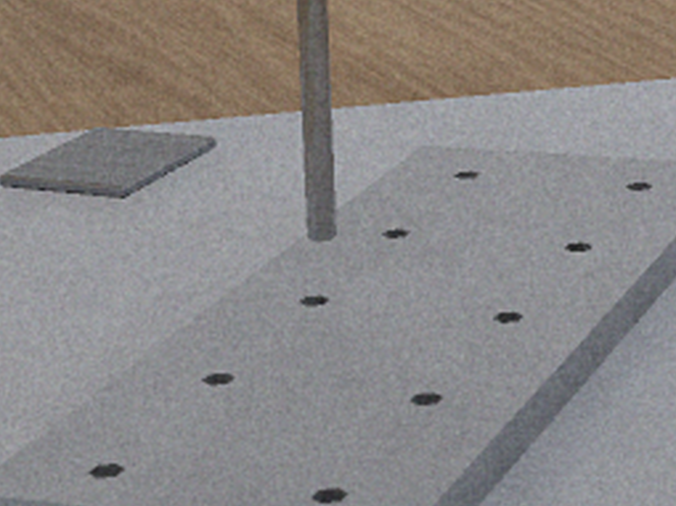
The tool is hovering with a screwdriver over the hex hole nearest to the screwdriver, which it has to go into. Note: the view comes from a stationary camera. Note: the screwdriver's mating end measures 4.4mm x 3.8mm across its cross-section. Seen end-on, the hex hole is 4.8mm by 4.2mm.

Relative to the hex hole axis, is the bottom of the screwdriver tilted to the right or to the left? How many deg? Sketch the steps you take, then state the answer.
Bottom at [321, 238]
30 mm back along its center line: [313, 40]
If it were straight, that would be at [304, 43]
The difference has a component of 9.0 px to the right
At about 6.9 px/mm, that's 9.0 / 6.9 = 1.3 mm
Its top leans asin(1.3 / 30) = 2° that way, so its bottom points to the left
So: 2° left
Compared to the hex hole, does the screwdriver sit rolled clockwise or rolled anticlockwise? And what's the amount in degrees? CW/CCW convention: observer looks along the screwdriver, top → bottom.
Unclear from this view: somewhere between 27° clockwise and 15° anticlockwise. I'd look again from closer, or from another side.
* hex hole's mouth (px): [314, 300]
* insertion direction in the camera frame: [0.04, 0.91, 0.40]
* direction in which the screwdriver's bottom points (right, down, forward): [0.00, 0.93, 0.36]
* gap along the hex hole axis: 10.2 mm
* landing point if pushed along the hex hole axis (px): [327, 302]
